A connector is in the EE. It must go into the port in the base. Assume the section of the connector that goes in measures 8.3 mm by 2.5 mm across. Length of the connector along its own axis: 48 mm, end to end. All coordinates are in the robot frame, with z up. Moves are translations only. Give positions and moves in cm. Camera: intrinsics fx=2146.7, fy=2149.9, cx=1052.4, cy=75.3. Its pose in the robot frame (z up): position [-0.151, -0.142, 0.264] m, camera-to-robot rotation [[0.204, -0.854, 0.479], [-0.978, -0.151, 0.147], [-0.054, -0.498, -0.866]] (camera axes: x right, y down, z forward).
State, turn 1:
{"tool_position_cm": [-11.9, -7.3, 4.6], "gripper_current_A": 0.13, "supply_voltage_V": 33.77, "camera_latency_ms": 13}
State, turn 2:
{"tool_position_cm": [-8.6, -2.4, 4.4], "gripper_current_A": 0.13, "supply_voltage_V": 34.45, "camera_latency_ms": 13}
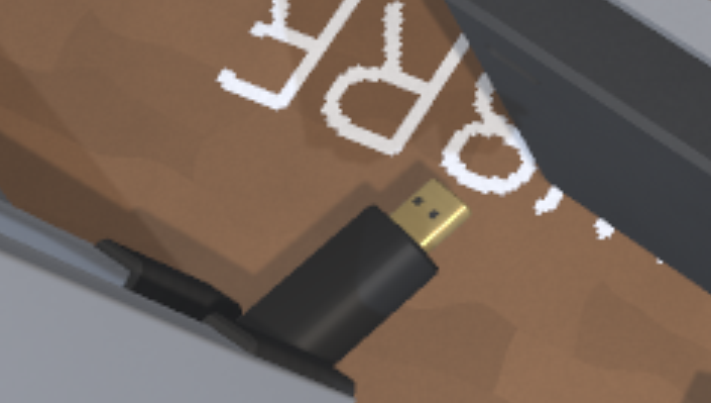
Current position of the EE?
[-8.6, -2.4, 4.4]
